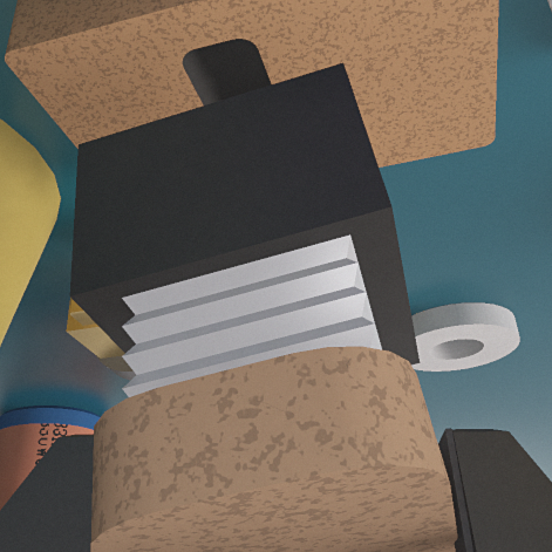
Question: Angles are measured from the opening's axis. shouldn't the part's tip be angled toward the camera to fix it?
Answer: yes
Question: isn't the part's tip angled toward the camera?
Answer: no
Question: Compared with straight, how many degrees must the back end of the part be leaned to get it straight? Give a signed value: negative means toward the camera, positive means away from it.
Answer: +7°
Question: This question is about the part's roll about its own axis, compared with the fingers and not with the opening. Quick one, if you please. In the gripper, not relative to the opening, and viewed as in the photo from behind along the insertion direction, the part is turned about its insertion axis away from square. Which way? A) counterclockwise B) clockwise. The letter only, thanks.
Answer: A
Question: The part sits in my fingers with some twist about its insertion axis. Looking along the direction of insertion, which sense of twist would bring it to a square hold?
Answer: Clockwise
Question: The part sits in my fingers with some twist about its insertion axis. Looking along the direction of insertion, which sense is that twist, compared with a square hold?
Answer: Counterclockwise
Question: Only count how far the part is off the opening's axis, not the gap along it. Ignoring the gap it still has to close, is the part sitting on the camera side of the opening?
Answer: Yes
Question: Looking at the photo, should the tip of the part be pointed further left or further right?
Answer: It should be pointed further right.
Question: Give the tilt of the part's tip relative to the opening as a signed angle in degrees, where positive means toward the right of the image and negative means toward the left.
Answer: -5°
